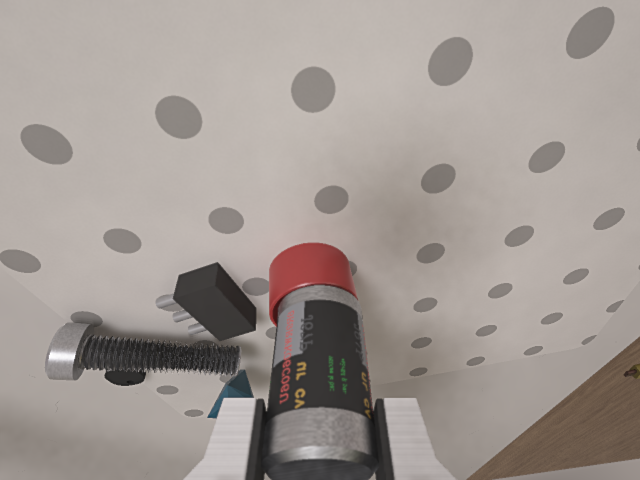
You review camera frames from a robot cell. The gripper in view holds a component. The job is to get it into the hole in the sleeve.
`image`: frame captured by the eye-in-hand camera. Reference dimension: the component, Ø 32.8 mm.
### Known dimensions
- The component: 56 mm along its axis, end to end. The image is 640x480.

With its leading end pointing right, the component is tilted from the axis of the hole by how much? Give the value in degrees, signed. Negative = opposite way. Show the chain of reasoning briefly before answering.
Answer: Leading end at (319, 308)
50 mm back along its center line: (319, 450)
If it were straight, that would be at (339, 450)
The difference has a component of 19.4 px left
At about 3.46 px/mm, that's 19.4 / 3.46 = 5.6 mm
Its back end leans asin(5.6 / 50) = 6° that way, so its leading end points right
Answer: 6
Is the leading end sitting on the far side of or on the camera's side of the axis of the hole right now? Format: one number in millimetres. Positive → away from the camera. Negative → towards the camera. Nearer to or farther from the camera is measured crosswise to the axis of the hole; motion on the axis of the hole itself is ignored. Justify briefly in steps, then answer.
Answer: Leading end at (319, 308), hole at (314, 312)
Gap along the axis ≈ 1.8 mm
Pushed straight in, it lands at (319, 305)
Its miss has a component of 6.4 px towards the camera
Scale that way ≈ 1.45 px/mm
Offset = 6.4 / 1.45 = 4.4 mm
Answer: -4.4
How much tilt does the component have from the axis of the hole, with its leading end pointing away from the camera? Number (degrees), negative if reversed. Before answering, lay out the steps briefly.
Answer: If it were straight, the component would be seen about 55° from end-on
It's seen about 53° from end-on
Its back end leans 55 - 53 = 2° towards the camera, so its leading end points away from the camera
Answer: 2
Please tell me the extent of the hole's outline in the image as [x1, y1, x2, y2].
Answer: [272, 285, 355, 335]
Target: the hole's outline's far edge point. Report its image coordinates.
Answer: (317, 334)
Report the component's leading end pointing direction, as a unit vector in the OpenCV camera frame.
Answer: [0.00, -0.66, 0.75]
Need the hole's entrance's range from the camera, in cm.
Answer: 14.2 cm
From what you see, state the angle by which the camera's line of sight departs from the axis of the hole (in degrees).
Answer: 55°
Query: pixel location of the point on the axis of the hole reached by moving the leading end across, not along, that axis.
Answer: (315, 315)
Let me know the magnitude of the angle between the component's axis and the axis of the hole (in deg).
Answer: 7°
